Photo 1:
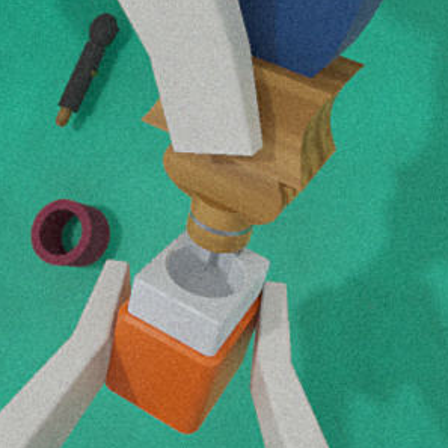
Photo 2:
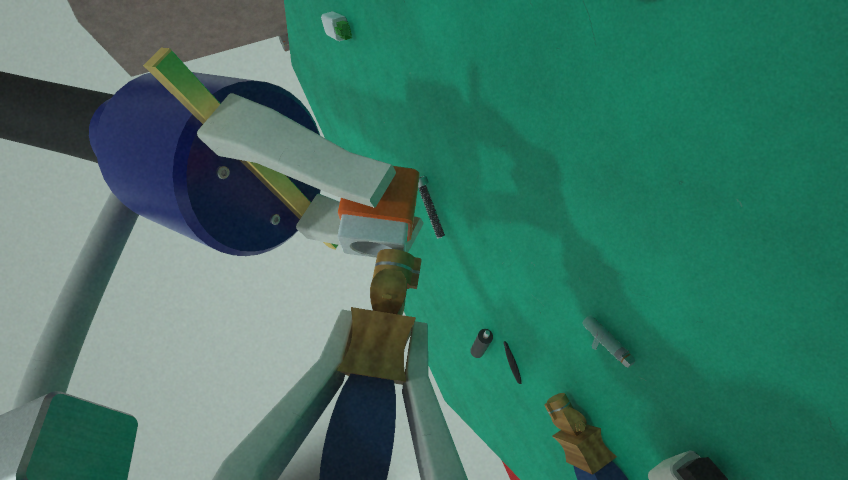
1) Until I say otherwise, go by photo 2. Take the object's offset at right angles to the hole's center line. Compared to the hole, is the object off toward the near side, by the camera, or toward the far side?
Toward the near side, 3 mm.
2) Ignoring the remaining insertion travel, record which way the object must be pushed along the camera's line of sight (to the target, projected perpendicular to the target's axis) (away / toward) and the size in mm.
Away, 3 mm
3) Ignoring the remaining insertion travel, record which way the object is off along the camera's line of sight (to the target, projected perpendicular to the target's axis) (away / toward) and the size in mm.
Toward, 3 mm
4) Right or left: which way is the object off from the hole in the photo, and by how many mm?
Right, 9 mm
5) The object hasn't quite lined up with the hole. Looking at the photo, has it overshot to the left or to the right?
It has overshot to the right.
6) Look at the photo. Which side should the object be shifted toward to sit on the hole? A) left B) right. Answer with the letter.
A
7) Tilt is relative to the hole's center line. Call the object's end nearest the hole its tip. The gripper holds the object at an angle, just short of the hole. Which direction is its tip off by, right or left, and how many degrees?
Right, 2 degrees
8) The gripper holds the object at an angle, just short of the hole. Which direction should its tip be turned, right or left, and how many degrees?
Left, 2 degrees
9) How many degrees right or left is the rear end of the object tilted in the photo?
2° left.
